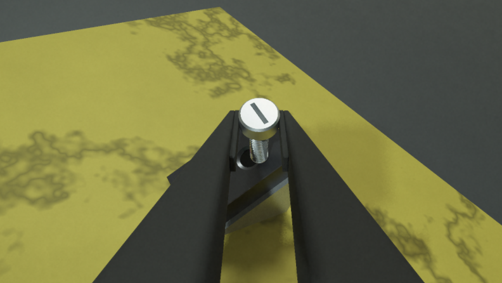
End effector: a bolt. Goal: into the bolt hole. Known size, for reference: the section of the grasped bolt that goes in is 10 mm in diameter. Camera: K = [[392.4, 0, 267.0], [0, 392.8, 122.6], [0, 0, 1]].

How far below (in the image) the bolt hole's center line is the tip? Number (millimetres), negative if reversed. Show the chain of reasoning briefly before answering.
Tip at [259, 155], bolt hole at [248, 157]
Gap along the axis ≈ 3.5 mm
Pushed straight in, it lands at [260, 158]
Its miss has a component of 1.9 px toward the bottom of the picture
Scale that way ≈ 1.67 px/mm
Offset = 1.9 / 1.67 = 1.1 mm
So: 1.1
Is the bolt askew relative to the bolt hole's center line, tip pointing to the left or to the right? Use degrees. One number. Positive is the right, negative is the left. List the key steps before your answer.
Tip at [259, 155]
30 mm back along its center line: [259, 125]
If it were straight, that would be at [240, 132]
The difference has a component of 17.5 px to the right
At about 2.0 px/mm, that's 17.5 / 2.0 = 8.8 mm
Its rear end leans asin(8.8 / 30) = 17° that way, so its tip points to the left
So: -17
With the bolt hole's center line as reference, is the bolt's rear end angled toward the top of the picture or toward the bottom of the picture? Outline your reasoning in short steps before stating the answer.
Tip at [259, 155]
30 mm back along its center line: [259, 125]
If it were straight, that would be at [240, 132]
The difference has a component of 5.4 px toward the top of the picture
At about 1.86 px/mm, that's 5.4 / 1.86 = 2.9 mm
Its rear end leans asin(2.9 / 30) = 6° that way, so its tip points toward the bottom of the picture
So: up
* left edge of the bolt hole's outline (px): [239, 158]
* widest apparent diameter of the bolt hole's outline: 20 px
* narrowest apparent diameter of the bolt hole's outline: 17 px
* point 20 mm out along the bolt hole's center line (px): [236, 143]
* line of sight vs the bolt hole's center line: 29 deg
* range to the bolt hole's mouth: 22.0 cm
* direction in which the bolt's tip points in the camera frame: [-0.02, 0.55, 0.84]
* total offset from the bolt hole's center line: 7.3 mm
